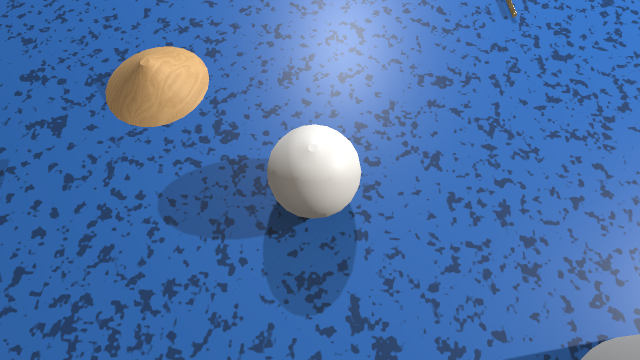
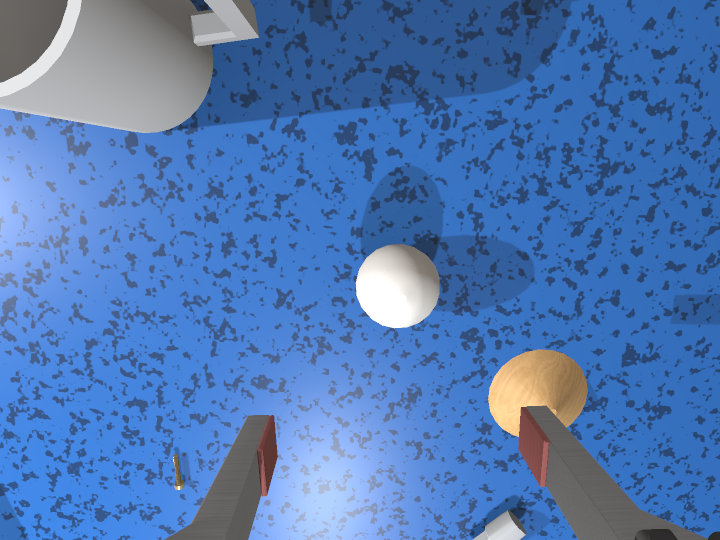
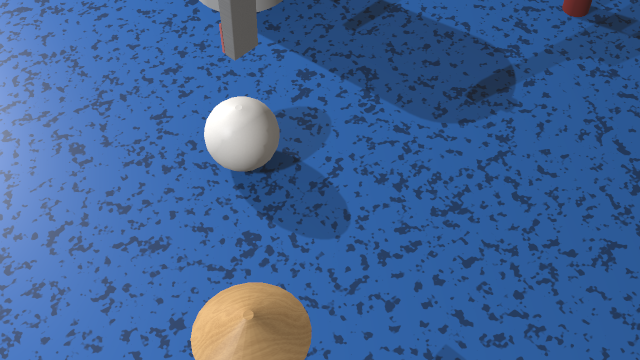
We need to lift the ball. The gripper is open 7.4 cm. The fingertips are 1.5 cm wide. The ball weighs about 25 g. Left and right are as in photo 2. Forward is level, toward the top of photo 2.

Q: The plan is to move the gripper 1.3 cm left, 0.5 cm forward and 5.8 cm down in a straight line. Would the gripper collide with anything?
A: No
